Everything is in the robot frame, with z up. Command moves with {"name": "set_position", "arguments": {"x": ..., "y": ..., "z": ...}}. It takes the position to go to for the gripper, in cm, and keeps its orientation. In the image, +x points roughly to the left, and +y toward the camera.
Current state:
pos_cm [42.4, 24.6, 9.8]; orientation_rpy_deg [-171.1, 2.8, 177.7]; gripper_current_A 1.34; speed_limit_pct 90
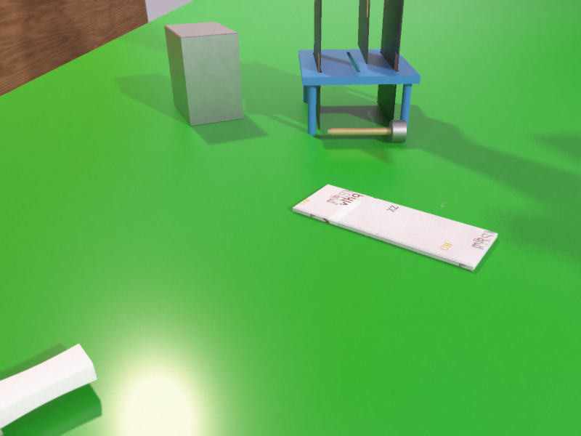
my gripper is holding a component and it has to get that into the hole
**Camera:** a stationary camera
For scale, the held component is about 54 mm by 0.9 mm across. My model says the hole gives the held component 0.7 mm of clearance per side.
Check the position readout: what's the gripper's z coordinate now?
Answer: 9.8
